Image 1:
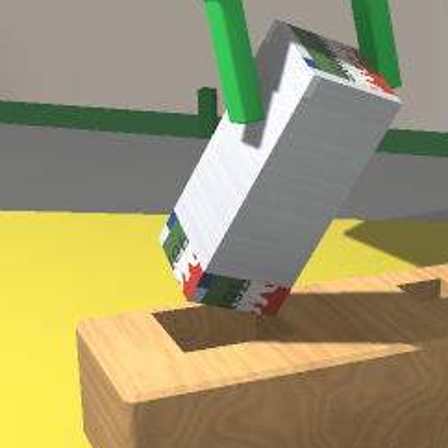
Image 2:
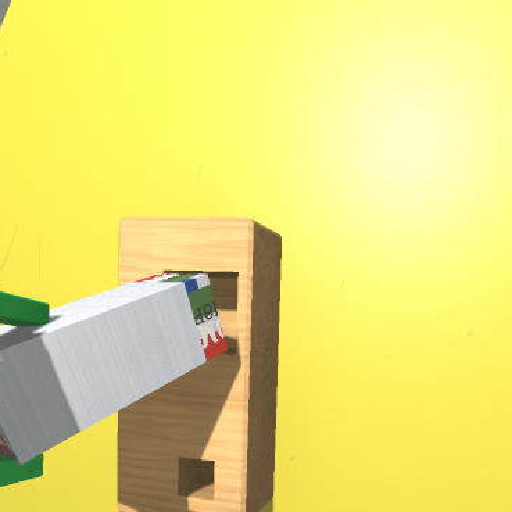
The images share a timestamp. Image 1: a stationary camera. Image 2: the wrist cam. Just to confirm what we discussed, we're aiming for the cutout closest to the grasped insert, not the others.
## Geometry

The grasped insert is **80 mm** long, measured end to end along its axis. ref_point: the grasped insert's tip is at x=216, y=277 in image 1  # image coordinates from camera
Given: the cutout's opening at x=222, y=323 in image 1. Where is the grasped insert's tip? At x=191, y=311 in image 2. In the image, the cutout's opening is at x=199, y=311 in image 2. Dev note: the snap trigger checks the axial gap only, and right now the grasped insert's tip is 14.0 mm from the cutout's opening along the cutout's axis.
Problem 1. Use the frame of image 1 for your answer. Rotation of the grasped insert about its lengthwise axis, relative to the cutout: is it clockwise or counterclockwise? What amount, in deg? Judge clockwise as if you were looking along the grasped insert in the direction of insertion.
Counterclockwise, 4 degrees
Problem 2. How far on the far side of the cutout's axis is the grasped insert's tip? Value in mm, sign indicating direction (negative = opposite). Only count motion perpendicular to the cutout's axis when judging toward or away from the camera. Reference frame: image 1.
+3.8
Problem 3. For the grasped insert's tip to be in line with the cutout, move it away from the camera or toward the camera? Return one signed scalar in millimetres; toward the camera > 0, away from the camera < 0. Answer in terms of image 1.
+3.8
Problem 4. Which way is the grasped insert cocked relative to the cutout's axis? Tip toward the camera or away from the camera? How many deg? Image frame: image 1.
Away, 14 degrees
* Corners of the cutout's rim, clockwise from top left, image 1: x=150, y=313, x=255, y=297, x=296, y=333, x=183, y=353
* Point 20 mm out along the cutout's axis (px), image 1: x=219, y=262
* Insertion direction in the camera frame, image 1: [-0.02, 0.95, 0.32]
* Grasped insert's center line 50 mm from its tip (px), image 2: x=73, y=362
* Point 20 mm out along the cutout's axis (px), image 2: x=174, y=310
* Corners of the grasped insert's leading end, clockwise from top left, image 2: x=155, y=274, x=207, y=273, x=227, y=349, x=177, y=344
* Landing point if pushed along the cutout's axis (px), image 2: x=207, y=312
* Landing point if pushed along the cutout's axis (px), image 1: x=218, y=319
